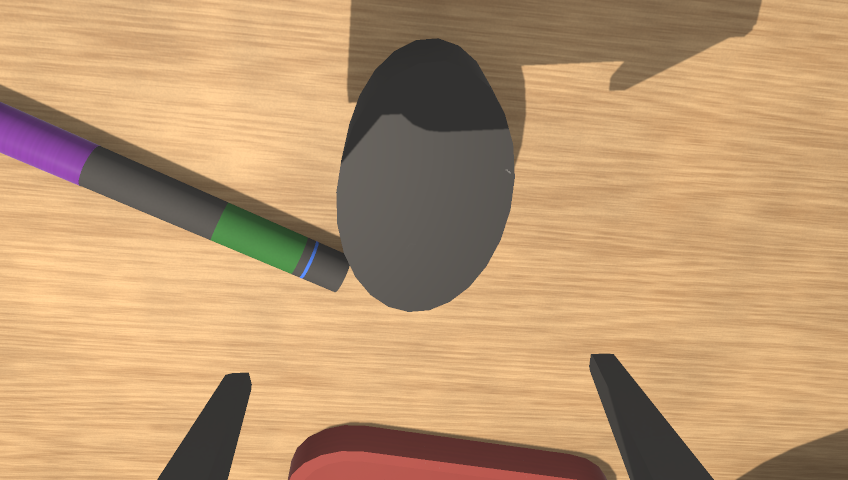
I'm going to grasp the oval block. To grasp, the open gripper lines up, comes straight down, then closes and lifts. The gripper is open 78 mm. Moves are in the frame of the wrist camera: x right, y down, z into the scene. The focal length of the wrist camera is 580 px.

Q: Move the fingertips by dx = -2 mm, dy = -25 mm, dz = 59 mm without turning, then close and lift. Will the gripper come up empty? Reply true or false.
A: true

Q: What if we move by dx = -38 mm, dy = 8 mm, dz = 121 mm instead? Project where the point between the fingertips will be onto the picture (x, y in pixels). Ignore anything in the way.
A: (336, 326)

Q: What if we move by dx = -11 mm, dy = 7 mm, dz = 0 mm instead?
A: (371, 399)
